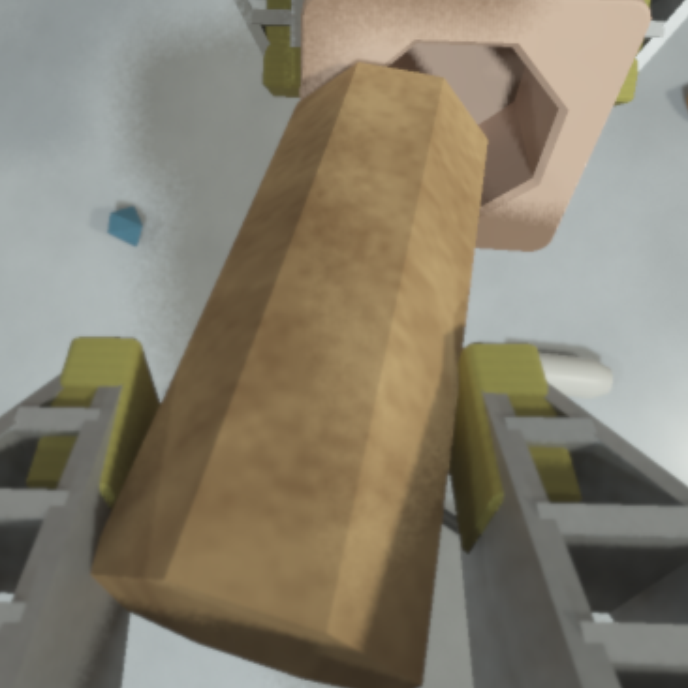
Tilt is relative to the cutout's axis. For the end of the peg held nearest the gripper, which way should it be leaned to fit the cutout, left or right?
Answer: right
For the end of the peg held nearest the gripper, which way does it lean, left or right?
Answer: left
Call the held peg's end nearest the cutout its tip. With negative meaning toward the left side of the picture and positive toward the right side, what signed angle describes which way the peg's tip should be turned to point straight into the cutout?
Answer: -10°
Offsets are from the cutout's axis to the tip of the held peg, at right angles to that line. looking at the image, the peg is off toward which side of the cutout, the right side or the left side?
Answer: the left side
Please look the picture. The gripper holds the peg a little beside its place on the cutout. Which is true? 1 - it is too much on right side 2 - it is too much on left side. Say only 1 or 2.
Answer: 2
